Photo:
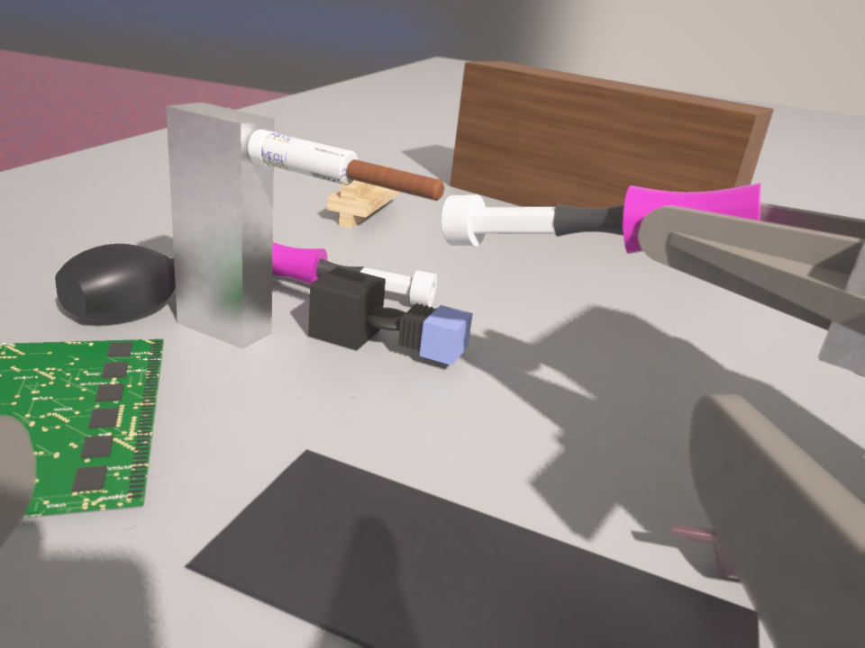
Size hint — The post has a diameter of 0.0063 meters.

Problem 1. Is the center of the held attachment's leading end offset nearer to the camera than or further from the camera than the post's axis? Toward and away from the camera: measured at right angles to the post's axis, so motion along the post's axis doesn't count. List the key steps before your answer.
Leading end at (451, 220), post at (441, 191)
Gap along the axis ≈ 4.4 mm
Pushed straight on, it lands at (438, 217)
Its miss has a component of 3.8 px further from the camera
Scale that way ≈ 1.39 px/mm
Offset = 3.8 / 1.39 = 2.7 mm
Answer: further

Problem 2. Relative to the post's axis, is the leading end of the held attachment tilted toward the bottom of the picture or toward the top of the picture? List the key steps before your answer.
Leading end at (451, 220)
50 mm back along its center line: (622, 220)
If it were straight, that would be at (615, 263)
The difference has a component of 44.0 px toward the top of the picture
At about 3.78 px/mm, that's 44.0 / 3.78 = 11.6 mm
Its rear end leans asin(11.6 / 50) = 13° that way, so its leading end points toward the bottom of the picture
Answer: down

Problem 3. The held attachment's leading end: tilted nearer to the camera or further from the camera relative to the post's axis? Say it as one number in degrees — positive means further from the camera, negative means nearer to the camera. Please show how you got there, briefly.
If it were straight, the held attachment would be seen about 67° from end-on
It's seen about 65° from end-on
Its rear end leans 67 - 65 = 2° nearer to the camera, so its leading end points further from the camera
Answer: 2

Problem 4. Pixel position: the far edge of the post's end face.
(444, 192)

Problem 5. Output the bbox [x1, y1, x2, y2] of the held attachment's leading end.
[440, 195, 461, 245]

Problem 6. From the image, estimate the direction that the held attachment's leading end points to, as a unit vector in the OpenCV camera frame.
[-0.90, -0.06, 0.43]

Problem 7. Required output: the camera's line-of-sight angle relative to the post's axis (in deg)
66
